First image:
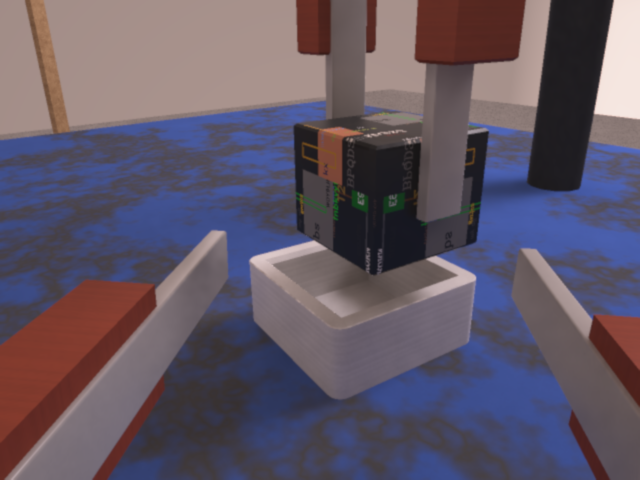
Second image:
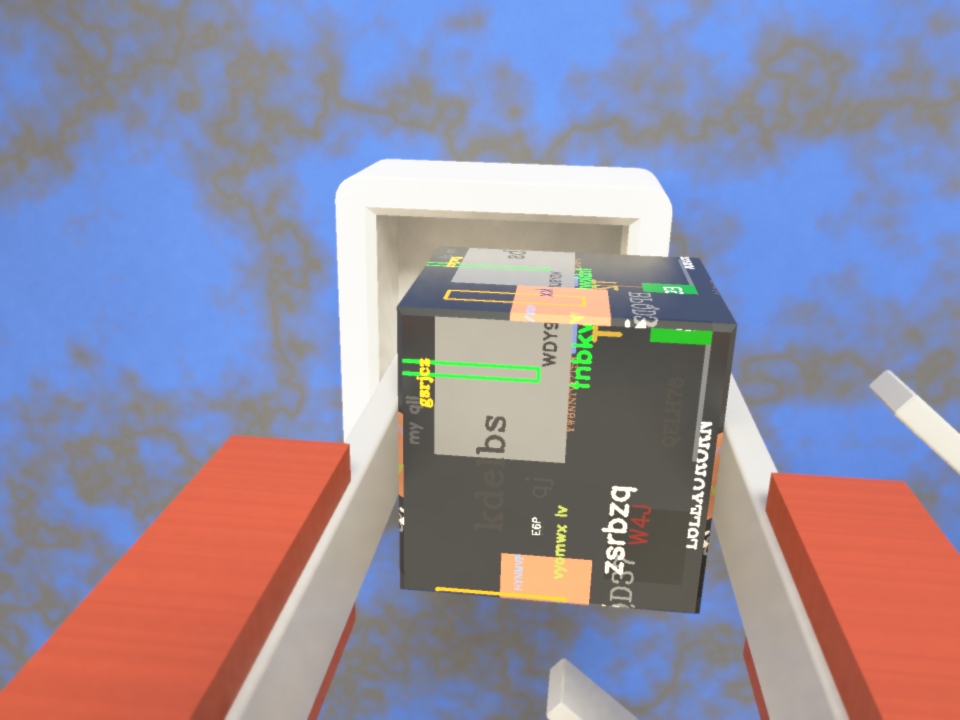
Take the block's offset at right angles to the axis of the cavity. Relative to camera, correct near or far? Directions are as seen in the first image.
Far
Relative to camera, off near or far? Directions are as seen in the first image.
Near
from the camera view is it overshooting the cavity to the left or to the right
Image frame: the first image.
to the right
